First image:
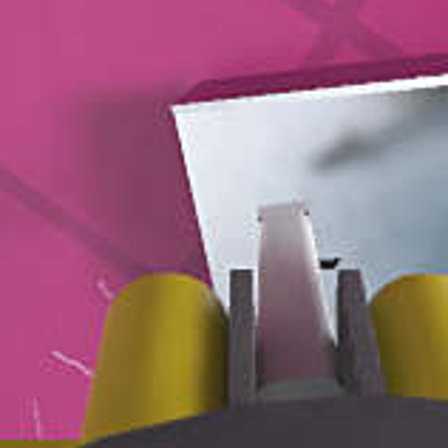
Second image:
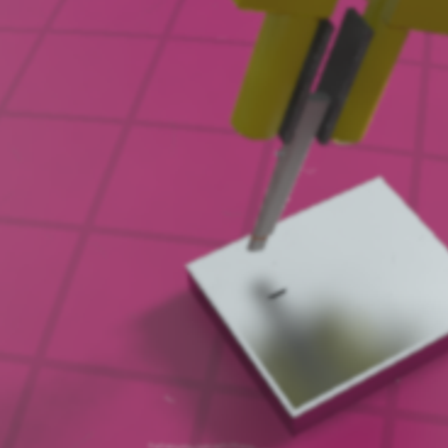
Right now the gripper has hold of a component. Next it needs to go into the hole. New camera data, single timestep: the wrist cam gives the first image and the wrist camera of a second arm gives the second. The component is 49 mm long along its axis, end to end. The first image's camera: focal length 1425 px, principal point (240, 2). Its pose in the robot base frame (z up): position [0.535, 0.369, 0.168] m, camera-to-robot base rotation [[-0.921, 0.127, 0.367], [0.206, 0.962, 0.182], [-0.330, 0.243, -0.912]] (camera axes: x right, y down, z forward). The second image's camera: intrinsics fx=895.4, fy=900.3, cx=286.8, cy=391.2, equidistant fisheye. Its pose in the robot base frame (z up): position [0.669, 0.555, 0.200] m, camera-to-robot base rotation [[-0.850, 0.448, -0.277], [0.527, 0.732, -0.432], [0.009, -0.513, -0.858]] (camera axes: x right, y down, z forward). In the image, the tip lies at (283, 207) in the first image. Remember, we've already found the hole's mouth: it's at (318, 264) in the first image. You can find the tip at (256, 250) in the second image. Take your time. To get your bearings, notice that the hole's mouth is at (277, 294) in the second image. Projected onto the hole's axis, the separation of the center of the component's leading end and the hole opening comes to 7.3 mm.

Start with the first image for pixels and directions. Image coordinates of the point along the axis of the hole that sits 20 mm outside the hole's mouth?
(268, 338)
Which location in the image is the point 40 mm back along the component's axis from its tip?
(295, 357)
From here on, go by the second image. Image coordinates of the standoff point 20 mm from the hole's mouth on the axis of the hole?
(277, 244)
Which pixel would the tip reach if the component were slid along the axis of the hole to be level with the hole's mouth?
(256, 267)
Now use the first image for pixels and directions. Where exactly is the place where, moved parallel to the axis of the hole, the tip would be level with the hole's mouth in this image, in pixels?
(301, 185)
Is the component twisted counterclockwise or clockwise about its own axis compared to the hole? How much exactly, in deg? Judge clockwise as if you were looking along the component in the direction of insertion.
Clockwise, 4°
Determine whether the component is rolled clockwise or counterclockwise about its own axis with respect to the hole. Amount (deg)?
Clockwise, 4°
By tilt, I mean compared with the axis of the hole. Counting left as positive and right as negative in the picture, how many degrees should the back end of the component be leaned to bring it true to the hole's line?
19°
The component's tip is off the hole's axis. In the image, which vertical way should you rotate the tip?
Up
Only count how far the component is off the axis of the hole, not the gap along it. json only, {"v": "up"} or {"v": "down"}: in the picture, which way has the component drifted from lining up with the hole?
{"v": "up"}
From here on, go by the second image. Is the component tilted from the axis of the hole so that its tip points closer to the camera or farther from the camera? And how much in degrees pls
Closer, 9°
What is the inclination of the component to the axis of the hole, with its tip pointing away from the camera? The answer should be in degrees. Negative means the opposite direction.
-9
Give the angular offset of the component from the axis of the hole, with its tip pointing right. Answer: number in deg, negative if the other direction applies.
-17
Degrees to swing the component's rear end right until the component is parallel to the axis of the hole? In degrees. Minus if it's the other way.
-17
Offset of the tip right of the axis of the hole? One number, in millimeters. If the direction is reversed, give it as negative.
-5.4
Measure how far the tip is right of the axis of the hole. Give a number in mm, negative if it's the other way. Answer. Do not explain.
-5.4
